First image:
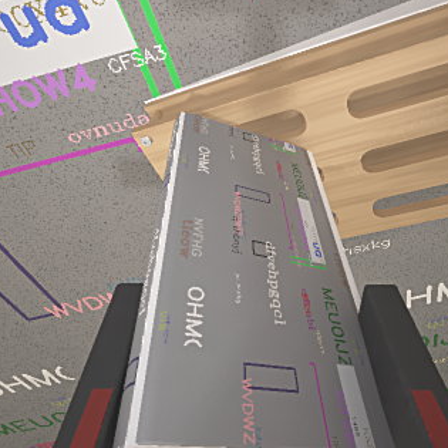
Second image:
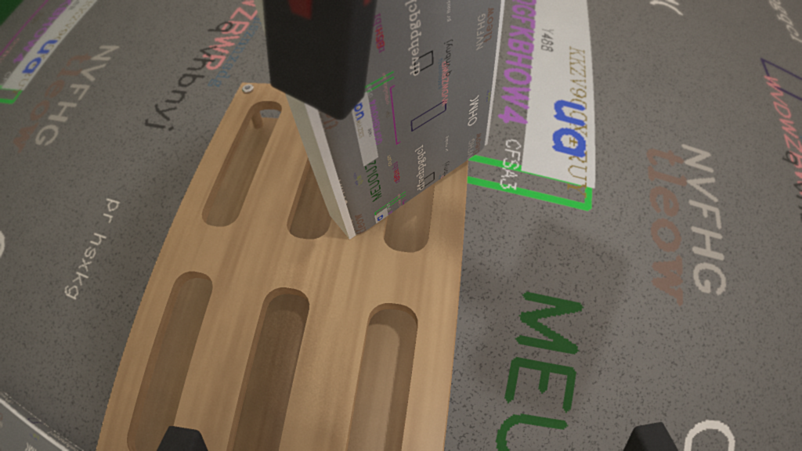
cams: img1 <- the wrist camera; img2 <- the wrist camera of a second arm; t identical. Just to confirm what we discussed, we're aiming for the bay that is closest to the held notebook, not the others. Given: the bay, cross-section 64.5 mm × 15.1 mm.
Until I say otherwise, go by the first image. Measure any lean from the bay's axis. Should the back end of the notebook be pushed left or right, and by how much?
Left, 4.5°
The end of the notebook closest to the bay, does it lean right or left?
It leans left.
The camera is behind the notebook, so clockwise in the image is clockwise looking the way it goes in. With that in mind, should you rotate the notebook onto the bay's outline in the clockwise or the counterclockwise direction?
Rotate it in the counterclockwise direction.
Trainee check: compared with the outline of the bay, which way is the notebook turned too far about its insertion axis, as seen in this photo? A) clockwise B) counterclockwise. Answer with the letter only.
A
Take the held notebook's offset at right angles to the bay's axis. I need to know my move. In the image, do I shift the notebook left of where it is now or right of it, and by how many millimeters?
Left of it, 3.4 mm
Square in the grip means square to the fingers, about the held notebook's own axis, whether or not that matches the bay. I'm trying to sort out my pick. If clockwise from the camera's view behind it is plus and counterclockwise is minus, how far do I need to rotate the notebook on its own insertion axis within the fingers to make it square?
-23.5°
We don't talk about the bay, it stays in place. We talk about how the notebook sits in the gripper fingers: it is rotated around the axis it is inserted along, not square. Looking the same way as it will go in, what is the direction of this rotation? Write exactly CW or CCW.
CW
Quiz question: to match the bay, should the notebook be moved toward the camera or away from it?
Away from it
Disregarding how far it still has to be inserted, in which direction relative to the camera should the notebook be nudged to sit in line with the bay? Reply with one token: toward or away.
away
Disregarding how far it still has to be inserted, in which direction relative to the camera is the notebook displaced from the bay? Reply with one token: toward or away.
toward
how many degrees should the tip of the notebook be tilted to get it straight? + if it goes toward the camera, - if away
-3.1°
